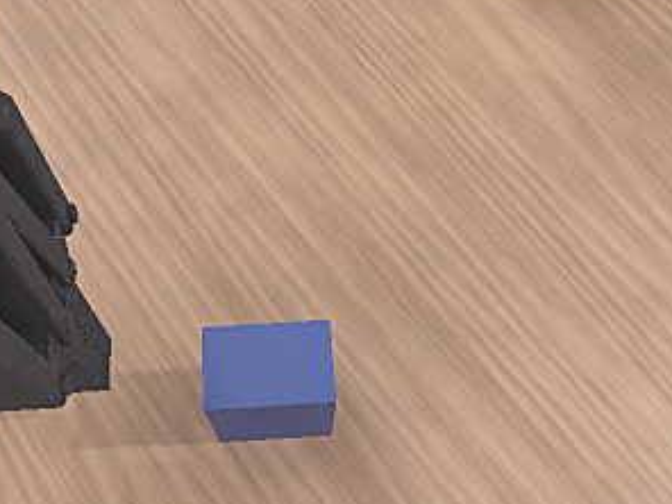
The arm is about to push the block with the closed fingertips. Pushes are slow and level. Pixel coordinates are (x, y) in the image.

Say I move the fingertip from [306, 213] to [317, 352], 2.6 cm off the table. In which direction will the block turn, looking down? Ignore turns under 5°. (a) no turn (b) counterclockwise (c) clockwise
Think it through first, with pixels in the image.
In the image, it goes mostly down.
The center of mass is at [271, 385]. Projected to the push's height, it's at [269, 373].
The push's line passes right of the center of mass.
Pushing down, right of the center of mass, turns it clockwise.
Answer: c
